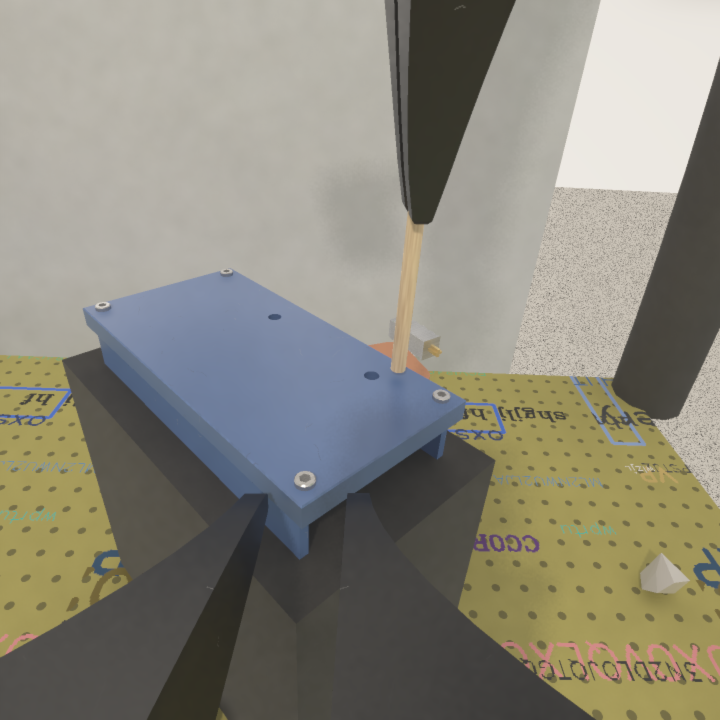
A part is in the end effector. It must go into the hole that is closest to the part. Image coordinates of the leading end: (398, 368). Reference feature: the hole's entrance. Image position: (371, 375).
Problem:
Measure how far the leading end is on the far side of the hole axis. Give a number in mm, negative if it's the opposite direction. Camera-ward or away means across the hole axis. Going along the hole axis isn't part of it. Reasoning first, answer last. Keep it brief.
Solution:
Leading end at (398, 368), hole at (371, 375)
Gap along the axis ≈ 2.6 mm
Pushed straight in, it lands at (397, 375)
Its miss has a component of 2.4 px farther from the camera
Scale that way ≈ 1.73 px/mm
Offset = 2.4 / 1.73 = 1.4 mm
=> +1.4
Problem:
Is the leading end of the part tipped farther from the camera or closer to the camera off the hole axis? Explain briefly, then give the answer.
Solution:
If it were straight, the part would be seen about 57° from end-on
It's seen about 55° from end-on
Its back end leans 57 - 55 = 2° closer to the camera, so its leading end points farther from the camera
=> Farther
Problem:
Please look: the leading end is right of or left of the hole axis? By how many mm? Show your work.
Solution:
Leading end at (398, 368), hole at (371, 375)
Gap along the axis ≈ 2.6 mm
Pushed straight in, it lands at (397, 375)
Its miss has a component of 25.5 px right
Scale that way ≈ 3.13 px/mm
Offset = 25.5 / 3.13 = 8.1 mm
=> 8.1 mm right
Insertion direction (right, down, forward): [-0.05, 0.84, 0.53]
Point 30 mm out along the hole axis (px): (378, 289)
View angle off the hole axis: 56 degrees
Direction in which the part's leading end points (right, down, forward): [-0.06, 0.82, 0.56]
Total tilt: 2 degrees
